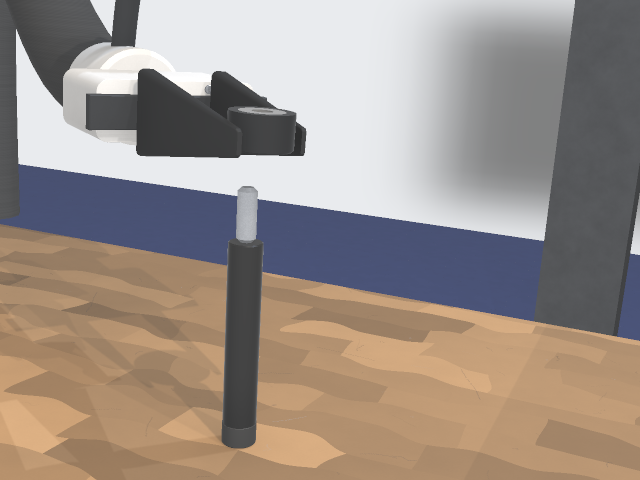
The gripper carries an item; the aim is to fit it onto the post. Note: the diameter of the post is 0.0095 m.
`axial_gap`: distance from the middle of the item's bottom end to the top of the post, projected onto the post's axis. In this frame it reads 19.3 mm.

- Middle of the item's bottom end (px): (259, 149)
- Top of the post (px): (247, 187)
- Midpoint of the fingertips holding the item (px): (272, 143)
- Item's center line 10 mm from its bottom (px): (261, 127)
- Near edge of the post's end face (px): (247, 188)
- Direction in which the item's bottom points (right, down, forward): [-0.08, 0.96, 0.27]
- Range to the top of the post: 39.4 cm
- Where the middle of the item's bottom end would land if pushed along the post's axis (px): (258, 191)
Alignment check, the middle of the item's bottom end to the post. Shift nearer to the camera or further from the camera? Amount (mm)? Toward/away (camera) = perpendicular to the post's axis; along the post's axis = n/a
Can't tell exactly from this view: probably between 7.0 mm further and 18.0 mm further. I'd look again from closer, or from another side.
